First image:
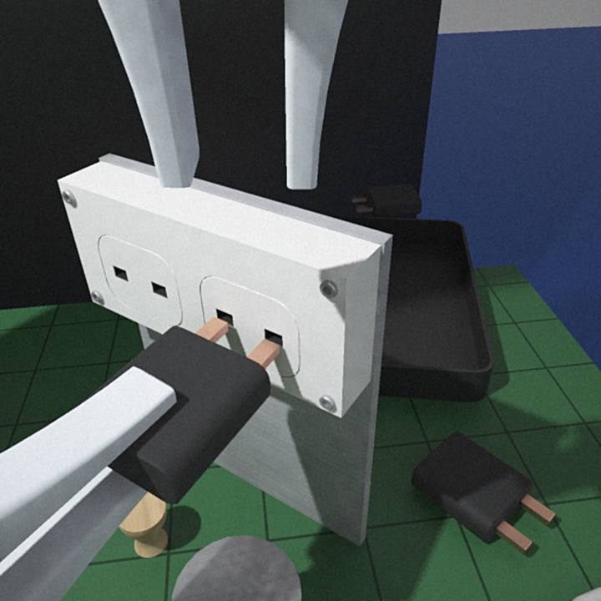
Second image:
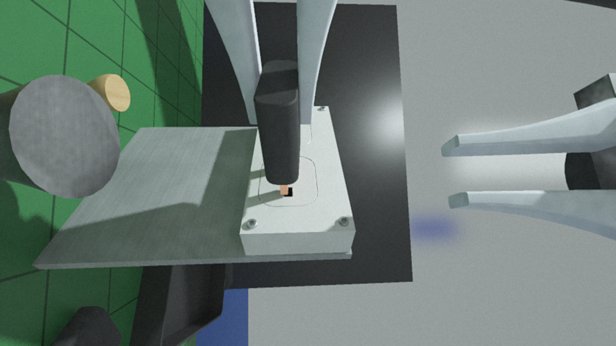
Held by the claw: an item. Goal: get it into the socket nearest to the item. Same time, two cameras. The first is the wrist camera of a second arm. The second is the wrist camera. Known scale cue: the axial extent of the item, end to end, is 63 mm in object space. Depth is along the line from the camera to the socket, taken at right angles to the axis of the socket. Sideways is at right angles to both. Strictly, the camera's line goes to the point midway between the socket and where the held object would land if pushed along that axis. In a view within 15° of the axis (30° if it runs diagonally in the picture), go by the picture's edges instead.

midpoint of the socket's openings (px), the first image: (248,327)
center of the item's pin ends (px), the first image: (246,333)
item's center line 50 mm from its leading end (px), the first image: (150,429)
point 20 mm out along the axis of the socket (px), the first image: (212,359)
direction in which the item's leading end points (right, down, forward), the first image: [0.51, -0.53, 0.68]
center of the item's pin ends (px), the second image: (285,177)
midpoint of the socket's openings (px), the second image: (288,178)
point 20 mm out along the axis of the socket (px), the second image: (287,153)
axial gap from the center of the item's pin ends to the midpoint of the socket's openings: 2 mm
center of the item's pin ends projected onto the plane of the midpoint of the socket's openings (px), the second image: (286,179)
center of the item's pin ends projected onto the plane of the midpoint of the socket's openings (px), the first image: (249,330)
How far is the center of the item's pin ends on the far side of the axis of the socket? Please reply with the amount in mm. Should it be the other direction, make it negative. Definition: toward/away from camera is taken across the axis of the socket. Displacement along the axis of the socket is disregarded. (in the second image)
0
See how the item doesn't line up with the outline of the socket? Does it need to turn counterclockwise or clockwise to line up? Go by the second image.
counterclockwise
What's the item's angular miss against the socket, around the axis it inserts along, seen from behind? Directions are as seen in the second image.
4 degrees clockwise
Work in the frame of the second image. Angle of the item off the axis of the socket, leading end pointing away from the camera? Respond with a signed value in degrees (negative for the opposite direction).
+3
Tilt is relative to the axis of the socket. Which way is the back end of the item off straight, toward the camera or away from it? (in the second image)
Toward the camera, by 3°.
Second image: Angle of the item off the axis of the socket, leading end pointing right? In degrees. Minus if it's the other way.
+1
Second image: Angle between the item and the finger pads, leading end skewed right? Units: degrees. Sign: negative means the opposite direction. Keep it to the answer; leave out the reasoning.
-1
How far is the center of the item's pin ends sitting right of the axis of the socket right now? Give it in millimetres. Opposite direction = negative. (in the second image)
-1
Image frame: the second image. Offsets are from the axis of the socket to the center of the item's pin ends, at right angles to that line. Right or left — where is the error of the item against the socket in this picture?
Left
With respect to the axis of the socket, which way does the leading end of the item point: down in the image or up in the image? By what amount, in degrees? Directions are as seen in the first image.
up, 3 degrees
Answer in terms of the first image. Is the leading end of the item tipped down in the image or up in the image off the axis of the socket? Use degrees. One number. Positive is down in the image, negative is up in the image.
-3
